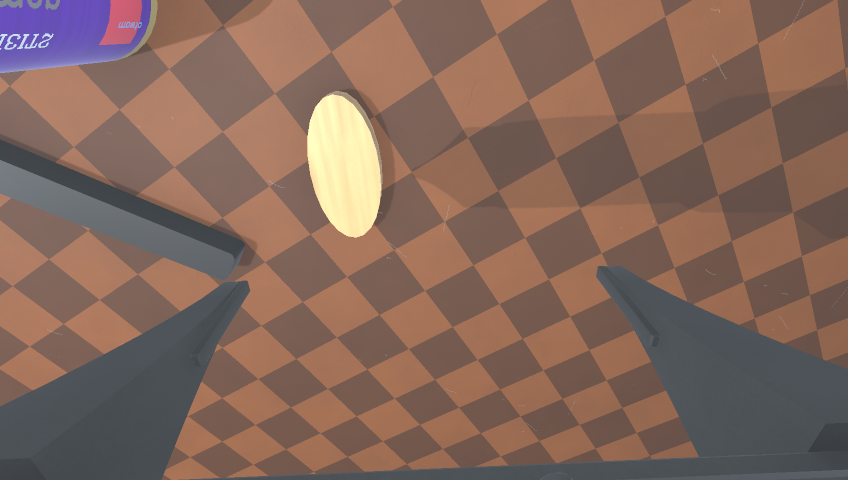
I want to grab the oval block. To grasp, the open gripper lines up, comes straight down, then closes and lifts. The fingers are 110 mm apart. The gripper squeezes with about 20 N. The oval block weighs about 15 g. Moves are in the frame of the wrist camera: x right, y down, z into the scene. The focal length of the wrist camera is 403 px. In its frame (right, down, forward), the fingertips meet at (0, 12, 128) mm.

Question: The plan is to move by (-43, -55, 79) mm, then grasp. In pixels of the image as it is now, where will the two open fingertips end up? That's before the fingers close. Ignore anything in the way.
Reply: (231, 159) and (446, 151)

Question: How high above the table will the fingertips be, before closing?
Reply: 5 mm

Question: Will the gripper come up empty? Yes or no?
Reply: No
